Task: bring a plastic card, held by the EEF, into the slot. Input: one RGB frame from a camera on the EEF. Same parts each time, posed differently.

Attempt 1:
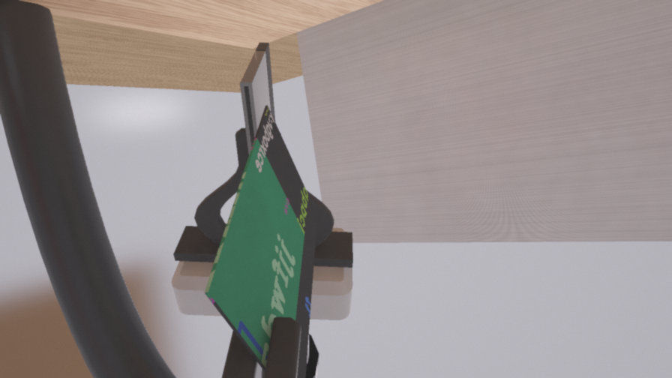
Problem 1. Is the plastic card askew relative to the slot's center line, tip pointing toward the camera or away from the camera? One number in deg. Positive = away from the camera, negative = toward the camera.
0
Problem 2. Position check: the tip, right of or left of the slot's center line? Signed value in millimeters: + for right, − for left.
17.2
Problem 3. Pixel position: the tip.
(293, 164)

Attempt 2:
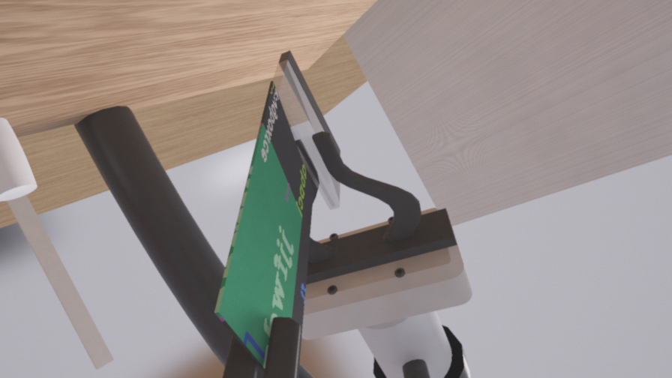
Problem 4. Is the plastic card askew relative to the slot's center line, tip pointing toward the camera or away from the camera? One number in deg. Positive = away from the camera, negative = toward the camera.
-8
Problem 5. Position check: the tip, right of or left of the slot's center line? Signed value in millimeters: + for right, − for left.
-5.4
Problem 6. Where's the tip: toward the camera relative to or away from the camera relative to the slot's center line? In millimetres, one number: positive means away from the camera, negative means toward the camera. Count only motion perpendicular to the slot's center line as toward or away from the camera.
-9.1
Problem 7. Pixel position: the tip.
(294, 142)

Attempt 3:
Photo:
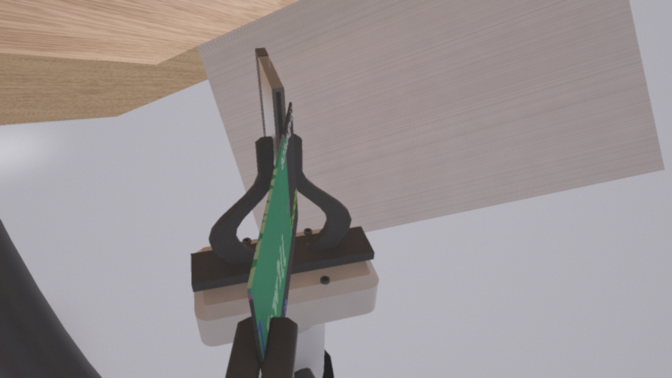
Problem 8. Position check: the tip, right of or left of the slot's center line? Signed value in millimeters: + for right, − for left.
2.9
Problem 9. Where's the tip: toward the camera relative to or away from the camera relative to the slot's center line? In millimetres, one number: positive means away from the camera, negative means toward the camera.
1.4
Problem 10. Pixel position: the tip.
(294, 164)

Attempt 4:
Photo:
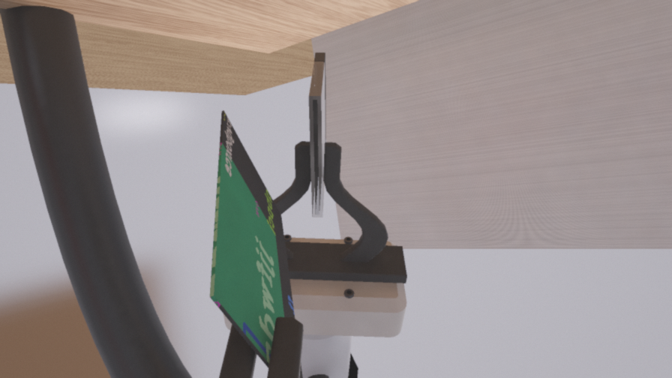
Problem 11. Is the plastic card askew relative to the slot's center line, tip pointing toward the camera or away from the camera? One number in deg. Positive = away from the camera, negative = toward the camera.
3
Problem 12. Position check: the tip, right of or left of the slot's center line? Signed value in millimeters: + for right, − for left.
-23.7
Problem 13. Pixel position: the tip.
(254, 168)

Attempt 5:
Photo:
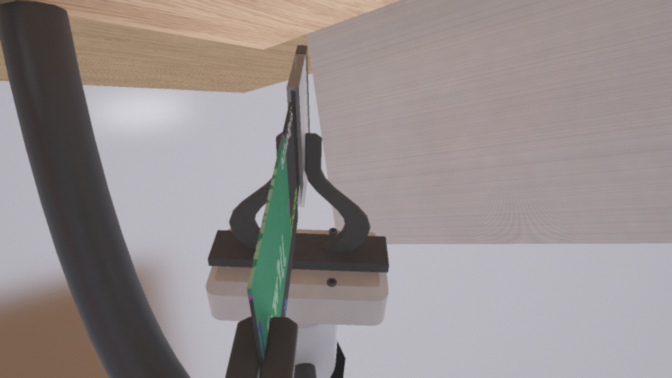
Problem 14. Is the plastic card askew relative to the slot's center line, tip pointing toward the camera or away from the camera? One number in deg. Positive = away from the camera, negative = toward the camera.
0
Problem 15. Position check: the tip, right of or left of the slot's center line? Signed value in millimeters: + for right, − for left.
0.0
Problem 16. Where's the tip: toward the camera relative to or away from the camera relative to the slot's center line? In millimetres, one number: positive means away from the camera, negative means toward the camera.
0.0
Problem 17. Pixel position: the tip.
(294, 164)

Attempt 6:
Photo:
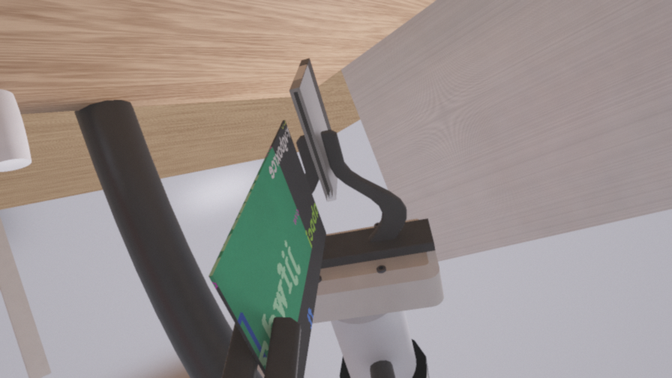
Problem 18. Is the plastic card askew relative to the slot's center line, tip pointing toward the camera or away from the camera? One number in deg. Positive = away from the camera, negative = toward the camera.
0
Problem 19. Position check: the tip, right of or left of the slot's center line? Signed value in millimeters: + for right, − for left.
-0.9
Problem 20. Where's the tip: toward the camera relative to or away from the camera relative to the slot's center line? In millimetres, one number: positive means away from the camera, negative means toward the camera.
2.3
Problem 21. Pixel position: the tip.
(306, 180)

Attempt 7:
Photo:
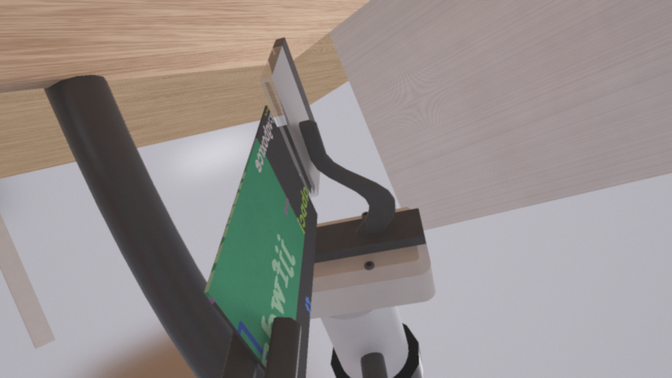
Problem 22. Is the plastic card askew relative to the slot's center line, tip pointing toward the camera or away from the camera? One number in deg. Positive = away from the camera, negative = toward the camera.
0
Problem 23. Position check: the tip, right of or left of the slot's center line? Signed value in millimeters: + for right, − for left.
2.3
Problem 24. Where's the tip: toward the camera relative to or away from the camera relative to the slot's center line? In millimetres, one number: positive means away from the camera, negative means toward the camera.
3.6
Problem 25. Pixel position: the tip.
(293, 164)

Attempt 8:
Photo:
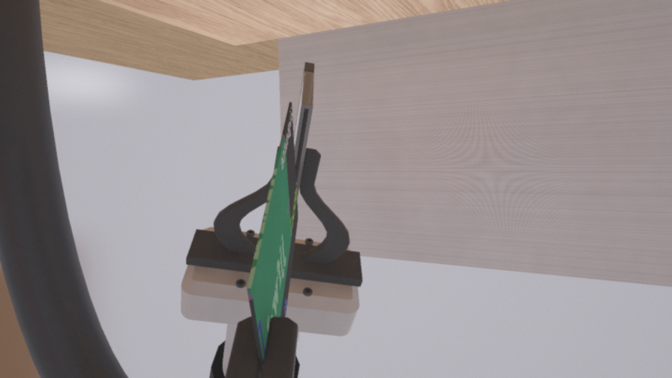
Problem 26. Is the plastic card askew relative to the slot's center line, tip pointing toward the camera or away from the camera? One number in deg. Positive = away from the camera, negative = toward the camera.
-1
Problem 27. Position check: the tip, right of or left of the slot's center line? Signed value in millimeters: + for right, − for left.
-1.3
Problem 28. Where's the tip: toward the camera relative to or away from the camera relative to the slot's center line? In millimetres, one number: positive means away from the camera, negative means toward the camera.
-8.3
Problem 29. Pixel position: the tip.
(294, 164)
